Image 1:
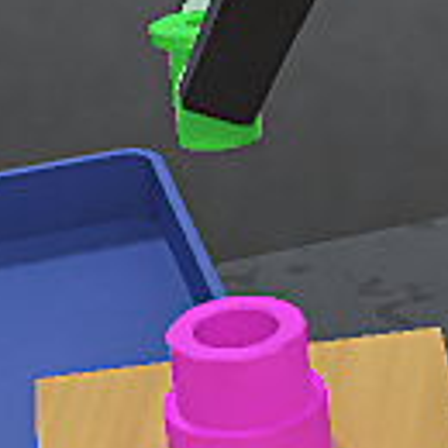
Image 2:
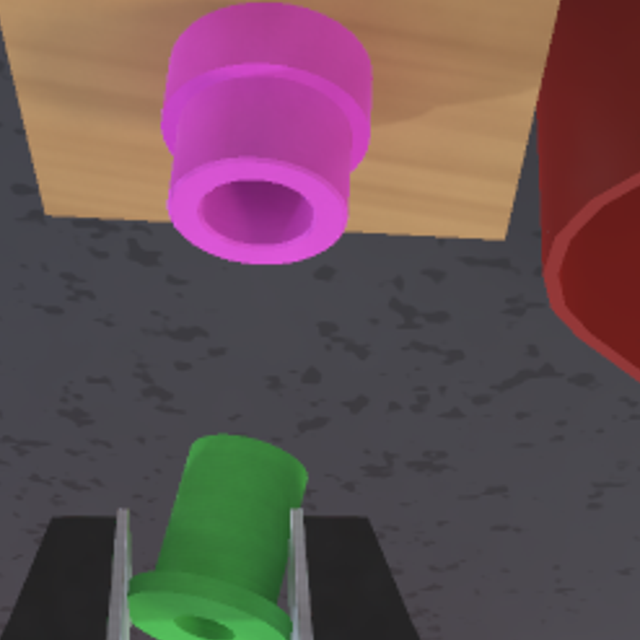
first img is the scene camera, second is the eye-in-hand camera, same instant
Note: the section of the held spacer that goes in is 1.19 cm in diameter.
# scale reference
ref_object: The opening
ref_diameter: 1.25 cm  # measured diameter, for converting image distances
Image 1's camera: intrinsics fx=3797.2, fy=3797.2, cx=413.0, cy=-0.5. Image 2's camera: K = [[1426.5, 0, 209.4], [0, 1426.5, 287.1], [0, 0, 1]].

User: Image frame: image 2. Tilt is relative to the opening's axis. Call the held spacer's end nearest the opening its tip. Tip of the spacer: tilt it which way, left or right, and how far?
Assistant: 9° to the left
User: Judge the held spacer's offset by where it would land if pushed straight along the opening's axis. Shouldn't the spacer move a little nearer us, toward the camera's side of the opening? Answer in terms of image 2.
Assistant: No
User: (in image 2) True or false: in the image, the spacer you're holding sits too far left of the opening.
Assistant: False
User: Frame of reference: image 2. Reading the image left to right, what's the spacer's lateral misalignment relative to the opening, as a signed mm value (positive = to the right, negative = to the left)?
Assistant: +2 mm
